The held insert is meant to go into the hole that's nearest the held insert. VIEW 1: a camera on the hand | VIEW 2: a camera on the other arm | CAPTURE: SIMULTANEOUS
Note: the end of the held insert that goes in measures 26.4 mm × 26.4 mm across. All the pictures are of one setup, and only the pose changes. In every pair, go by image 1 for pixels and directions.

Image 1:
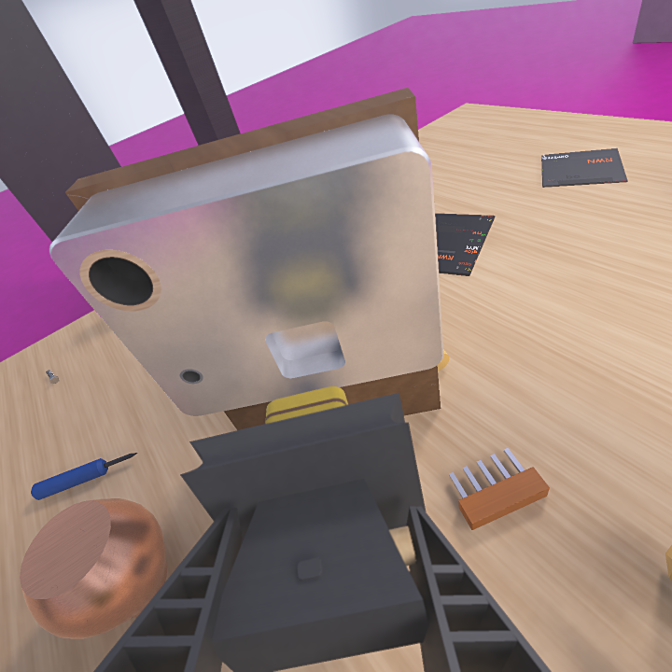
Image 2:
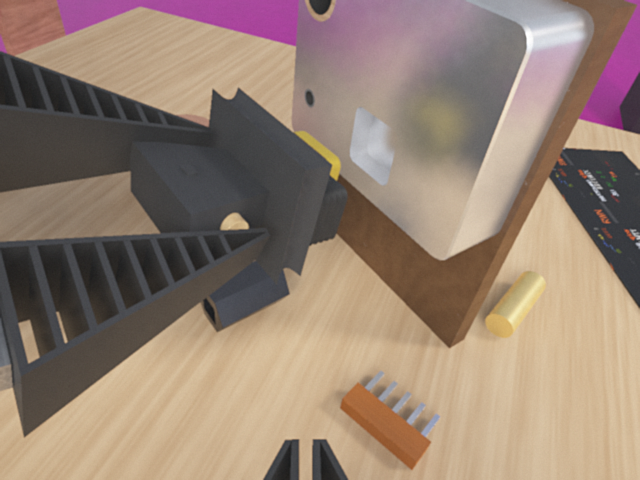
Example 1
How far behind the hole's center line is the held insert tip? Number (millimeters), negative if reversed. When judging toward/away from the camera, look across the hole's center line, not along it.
4
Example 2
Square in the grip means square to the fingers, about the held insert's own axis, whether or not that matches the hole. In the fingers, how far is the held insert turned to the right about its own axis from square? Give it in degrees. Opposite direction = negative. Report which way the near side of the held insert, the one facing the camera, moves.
-15
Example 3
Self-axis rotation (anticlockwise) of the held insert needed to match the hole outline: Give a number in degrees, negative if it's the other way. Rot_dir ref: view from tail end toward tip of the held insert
0
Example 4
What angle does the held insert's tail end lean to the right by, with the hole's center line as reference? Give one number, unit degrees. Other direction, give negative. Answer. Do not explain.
0
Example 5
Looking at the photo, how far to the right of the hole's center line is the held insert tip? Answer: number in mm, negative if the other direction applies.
1
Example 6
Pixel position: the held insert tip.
(313, 419)
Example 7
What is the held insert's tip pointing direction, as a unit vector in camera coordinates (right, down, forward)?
[-0.08, -0.55, 0.83]

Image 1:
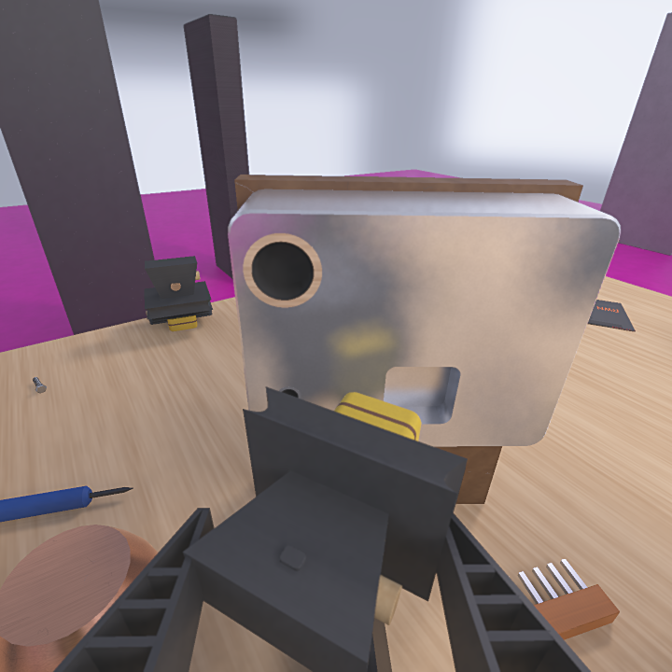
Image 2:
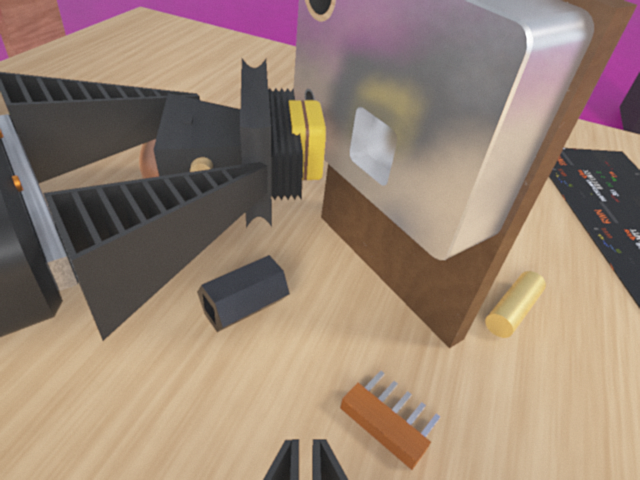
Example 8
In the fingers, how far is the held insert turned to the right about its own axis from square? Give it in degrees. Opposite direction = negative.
-1
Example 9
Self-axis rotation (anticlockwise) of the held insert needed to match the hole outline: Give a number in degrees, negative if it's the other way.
0
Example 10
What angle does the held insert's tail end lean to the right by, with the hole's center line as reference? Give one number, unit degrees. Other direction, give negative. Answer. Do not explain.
-28
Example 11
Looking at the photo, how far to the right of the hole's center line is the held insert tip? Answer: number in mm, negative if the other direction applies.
-16
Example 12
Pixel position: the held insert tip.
(380, 429)
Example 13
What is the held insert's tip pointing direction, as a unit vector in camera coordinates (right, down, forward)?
[0.45, -0.47, 0.76]

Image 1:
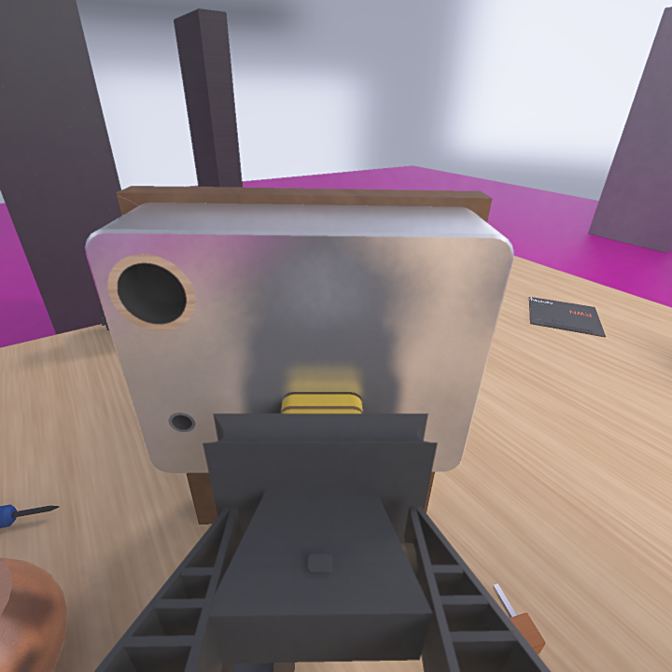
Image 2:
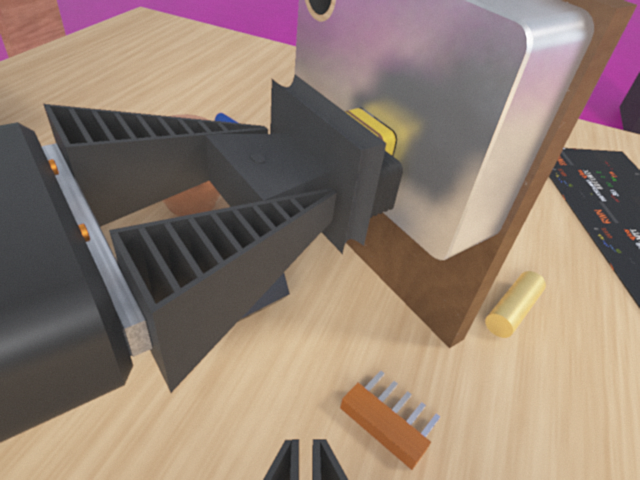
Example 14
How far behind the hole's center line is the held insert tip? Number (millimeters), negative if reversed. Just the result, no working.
0
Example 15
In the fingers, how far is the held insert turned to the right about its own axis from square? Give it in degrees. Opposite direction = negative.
0
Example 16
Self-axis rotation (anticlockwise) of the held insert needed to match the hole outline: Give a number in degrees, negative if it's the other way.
0
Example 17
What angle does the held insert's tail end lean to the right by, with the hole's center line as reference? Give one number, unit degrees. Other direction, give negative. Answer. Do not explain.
0
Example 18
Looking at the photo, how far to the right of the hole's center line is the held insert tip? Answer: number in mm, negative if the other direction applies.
0
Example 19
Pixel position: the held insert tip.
(322, 422)
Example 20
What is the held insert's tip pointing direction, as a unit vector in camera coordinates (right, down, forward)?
[-0.02, -0.51, 0.86]

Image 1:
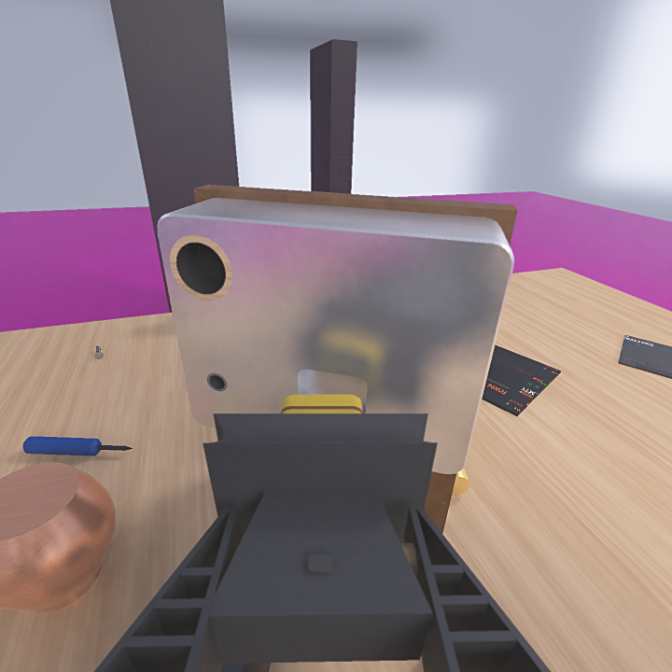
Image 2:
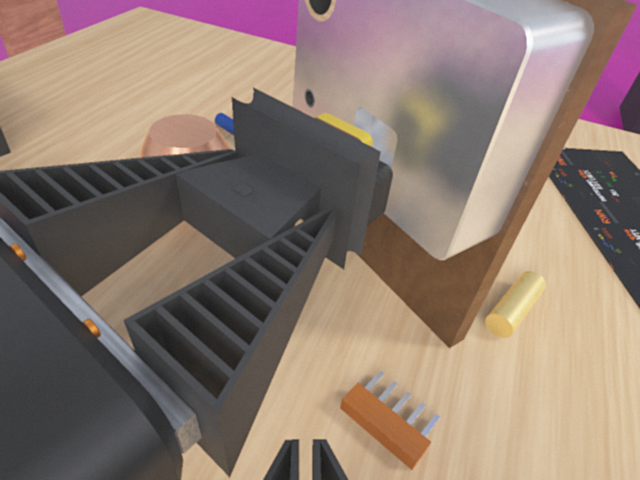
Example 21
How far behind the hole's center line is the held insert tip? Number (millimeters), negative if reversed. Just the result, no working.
-3
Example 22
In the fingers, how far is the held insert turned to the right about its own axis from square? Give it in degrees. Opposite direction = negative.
0
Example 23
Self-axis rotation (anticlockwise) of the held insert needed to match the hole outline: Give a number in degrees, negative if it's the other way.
0
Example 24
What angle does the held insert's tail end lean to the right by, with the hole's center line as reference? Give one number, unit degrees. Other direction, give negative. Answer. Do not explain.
15
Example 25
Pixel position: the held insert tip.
(322, 422)
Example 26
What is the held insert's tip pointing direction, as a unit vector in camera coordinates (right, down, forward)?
[-0.02, -0.51, 0.86]

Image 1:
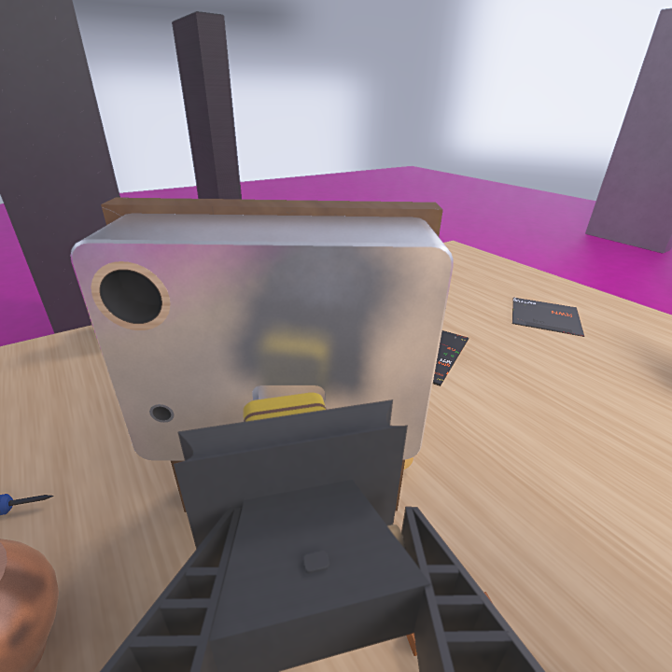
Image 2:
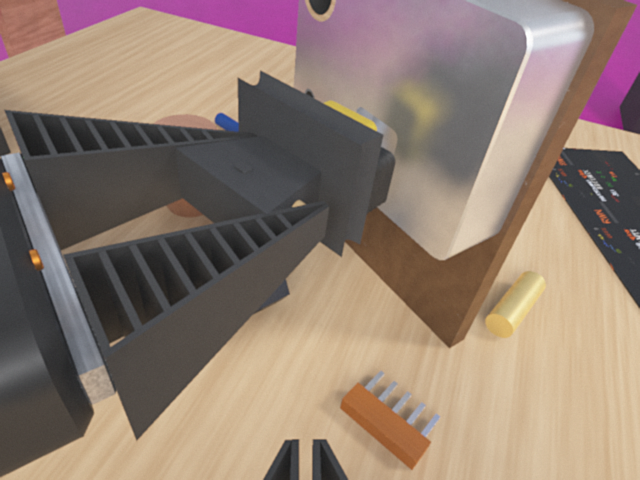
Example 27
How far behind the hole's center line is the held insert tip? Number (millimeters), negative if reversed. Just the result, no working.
-6
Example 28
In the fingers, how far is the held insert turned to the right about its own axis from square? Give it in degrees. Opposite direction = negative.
0
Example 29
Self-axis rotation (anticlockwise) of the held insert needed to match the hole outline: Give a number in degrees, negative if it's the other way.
0
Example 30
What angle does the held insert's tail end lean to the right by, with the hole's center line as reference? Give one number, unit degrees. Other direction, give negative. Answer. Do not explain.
13
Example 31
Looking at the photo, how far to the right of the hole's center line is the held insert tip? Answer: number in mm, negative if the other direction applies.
-1
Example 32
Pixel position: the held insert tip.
(284, 424)
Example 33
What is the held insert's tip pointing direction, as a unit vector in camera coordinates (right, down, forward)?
[-0.24, -0.50, 0.83]
